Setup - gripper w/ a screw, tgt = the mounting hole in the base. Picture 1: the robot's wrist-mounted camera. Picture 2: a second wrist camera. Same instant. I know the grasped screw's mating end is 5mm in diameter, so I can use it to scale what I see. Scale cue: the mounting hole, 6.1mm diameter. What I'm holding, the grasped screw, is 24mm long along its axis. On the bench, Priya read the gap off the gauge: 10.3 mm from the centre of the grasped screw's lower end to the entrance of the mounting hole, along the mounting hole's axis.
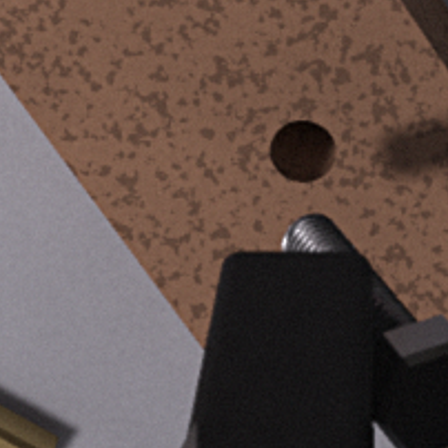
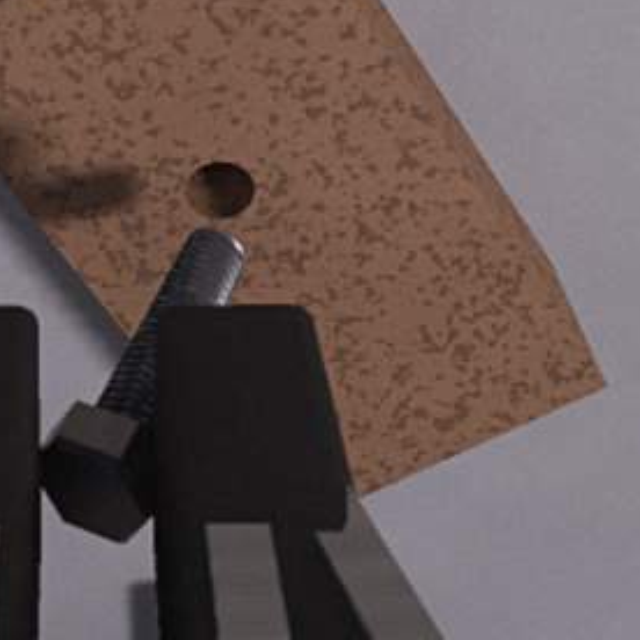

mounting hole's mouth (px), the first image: (303, 151)
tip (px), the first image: (309, 239)
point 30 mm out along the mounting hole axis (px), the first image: (268, 369)
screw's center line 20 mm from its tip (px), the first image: (413, 372)
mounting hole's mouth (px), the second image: (220, 190)
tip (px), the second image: (217, 250)
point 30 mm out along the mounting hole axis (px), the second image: (262, 486)
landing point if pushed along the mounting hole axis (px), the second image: (206, 167)
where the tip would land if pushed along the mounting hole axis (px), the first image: (317, 176)
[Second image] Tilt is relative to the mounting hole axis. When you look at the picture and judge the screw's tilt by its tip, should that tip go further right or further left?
The tip should go further left.
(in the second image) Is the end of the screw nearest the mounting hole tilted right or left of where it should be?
right
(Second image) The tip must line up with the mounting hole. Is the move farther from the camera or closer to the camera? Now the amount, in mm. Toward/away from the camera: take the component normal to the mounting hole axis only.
farther, 2.6 mm
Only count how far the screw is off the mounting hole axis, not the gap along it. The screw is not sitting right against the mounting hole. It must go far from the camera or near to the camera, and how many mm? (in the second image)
Far from the camera, by 2.6 mm.
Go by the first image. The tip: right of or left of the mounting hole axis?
right
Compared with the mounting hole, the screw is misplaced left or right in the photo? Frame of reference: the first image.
Right
